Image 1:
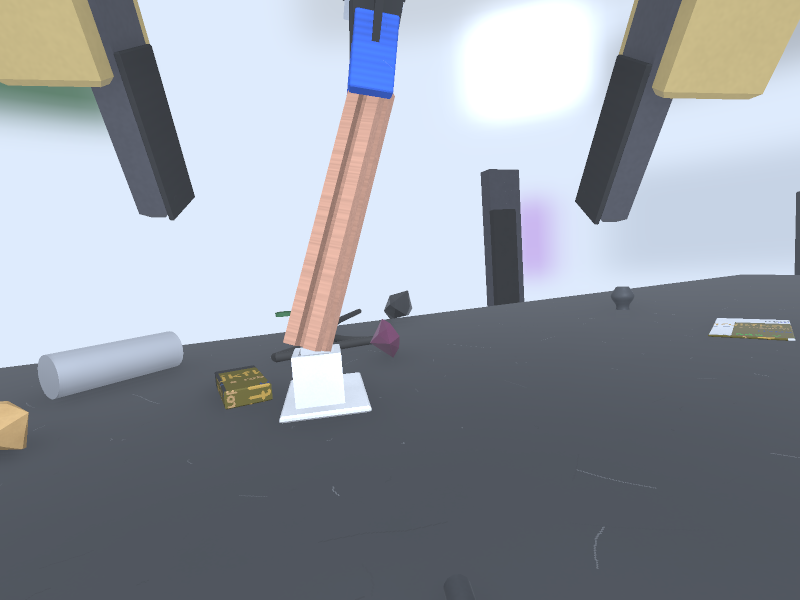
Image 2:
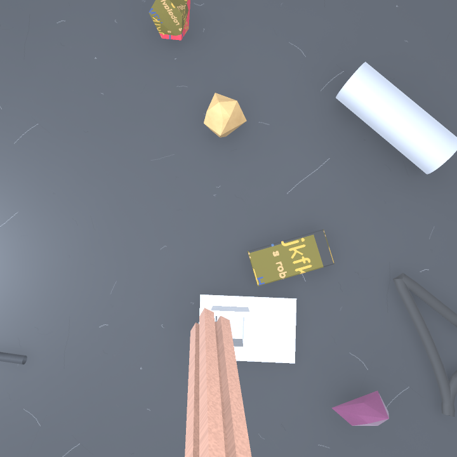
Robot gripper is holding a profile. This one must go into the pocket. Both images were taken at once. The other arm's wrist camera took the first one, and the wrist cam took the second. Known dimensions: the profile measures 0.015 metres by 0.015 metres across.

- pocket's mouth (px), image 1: (316, 350)
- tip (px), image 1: (307, 347)
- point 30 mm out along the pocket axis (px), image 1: (310, 283)
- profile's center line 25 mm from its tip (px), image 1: (322, 289)
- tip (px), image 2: (210, 325)
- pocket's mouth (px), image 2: (229, 331)
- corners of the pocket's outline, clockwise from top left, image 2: (215, 316), (244, 317), (243, 346), (214, 345)
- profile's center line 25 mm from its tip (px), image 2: (211, 352)
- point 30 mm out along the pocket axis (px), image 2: (228, 343)
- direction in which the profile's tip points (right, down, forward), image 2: [-0.07, -0.24, 0.97]
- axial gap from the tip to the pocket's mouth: 4 mm
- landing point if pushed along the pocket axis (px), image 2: (210, 324)
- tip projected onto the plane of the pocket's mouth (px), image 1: (308, 355)
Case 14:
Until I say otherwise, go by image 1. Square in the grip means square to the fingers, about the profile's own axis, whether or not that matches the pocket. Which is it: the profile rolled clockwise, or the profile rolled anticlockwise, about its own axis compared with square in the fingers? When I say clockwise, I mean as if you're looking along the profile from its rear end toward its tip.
clockwise
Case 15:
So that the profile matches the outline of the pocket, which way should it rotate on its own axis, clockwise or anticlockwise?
anticlockwise
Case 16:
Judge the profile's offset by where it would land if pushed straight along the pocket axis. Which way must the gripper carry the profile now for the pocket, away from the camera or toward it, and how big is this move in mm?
Away from the camera, 10 mm.
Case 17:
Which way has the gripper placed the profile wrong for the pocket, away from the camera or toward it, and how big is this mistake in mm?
Toward the camera, 10 mm.
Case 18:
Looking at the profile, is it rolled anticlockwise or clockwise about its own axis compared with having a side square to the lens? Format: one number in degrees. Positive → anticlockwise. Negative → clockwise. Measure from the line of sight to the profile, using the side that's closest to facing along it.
-28
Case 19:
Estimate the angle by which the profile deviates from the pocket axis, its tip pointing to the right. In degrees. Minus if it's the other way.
-19
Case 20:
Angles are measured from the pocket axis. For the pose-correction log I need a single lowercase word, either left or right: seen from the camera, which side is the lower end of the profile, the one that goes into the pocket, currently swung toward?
left
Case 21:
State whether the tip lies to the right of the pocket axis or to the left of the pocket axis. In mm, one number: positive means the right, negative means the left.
-4
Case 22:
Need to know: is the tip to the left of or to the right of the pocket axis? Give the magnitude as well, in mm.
left, 4 mm
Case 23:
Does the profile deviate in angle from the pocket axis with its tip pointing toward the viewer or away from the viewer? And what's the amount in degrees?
toward, 5 degrees
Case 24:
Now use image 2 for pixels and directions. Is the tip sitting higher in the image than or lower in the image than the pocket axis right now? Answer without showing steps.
higher
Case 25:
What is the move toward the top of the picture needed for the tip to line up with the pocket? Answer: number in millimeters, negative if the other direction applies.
-4
